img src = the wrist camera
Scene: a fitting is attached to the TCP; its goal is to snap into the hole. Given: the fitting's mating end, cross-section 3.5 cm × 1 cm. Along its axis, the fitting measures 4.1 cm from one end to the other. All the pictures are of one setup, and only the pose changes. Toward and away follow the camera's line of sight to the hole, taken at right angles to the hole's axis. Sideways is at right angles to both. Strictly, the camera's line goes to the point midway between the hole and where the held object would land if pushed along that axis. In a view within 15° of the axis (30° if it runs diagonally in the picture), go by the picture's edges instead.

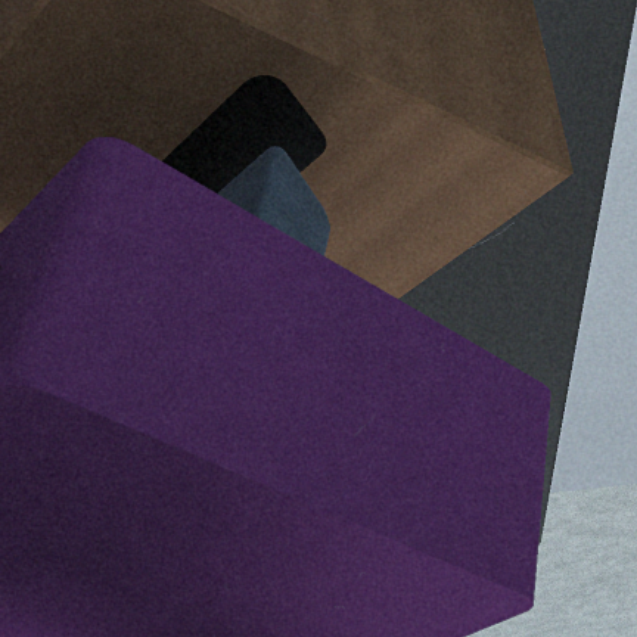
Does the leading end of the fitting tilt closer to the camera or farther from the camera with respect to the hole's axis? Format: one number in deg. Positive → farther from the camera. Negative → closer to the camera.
+7
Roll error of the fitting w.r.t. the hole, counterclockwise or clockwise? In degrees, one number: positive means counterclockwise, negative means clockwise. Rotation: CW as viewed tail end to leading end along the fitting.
+2
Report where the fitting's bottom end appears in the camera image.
(225, 247)
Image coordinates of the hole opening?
(208, 189)
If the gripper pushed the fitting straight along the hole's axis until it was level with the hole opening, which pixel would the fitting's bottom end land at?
(217, 178)

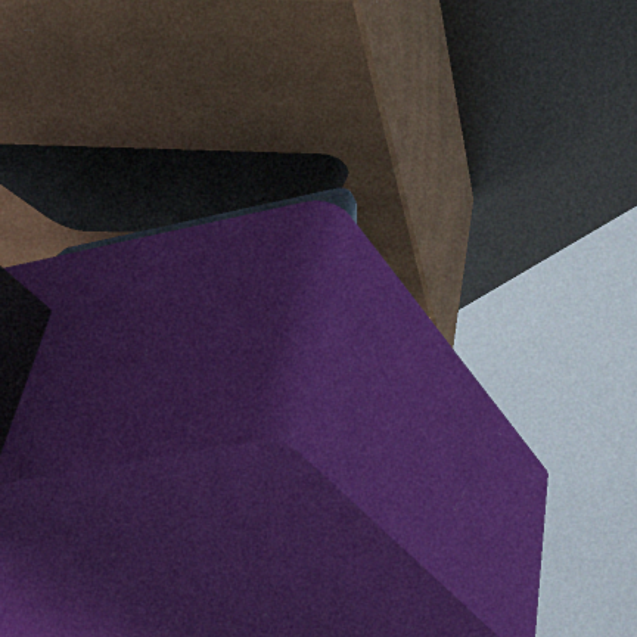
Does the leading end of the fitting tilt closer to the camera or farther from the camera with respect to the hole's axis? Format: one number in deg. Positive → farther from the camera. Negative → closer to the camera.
0
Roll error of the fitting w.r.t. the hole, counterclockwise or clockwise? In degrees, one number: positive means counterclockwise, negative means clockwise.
+18
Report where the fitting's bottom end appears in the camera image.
(226, 249)
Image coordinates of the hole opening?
(172, 193)
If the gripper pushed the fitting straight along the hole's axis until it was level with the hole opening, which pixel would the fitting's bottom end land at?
(235, 218)

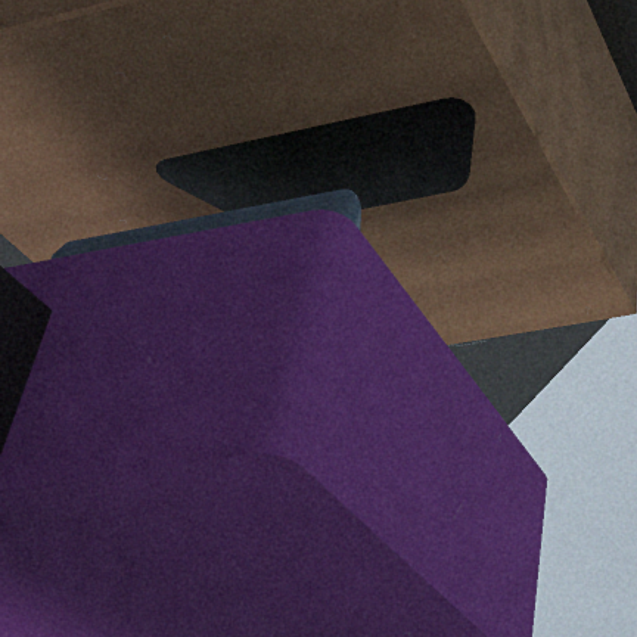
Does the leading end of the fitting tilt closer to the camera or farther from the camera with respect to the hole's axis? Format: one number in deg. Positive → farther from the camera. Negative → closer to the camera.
0
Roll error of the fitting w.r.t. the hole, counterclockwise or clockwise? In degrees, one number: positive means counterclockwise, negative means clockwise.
-1
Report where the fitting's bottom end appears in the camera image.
(229, 246)
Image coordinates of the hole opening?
(331, 171)
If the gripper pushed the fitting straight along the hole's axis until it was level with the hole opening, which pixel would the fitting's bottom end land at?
(252, 166)

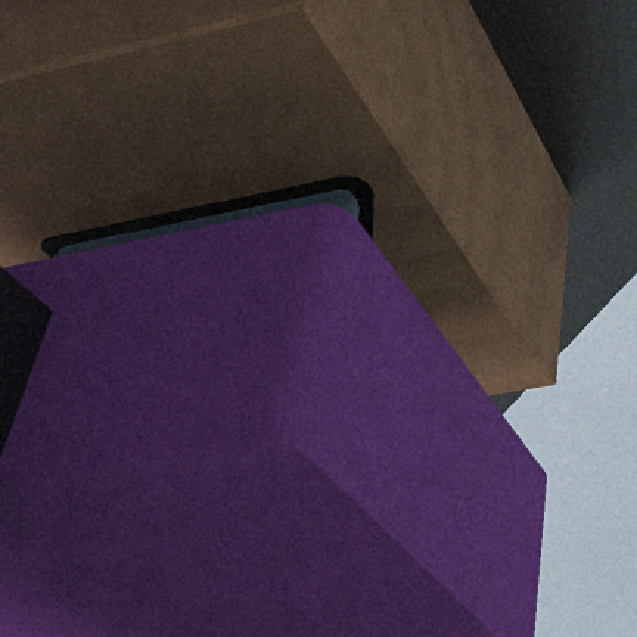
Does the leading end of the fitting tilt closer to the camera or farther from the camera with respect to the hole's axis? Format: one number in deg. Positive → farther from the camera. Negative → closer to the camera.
0
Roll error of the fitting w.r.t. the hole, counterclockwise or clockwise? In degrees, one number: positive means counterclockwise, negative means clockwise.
0
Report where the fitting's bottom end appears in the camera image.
(226, 249)
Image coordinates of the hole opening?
(226, 248)
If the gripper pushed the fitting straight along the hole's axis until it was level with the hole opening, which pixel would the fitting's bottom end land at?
(226, 248)
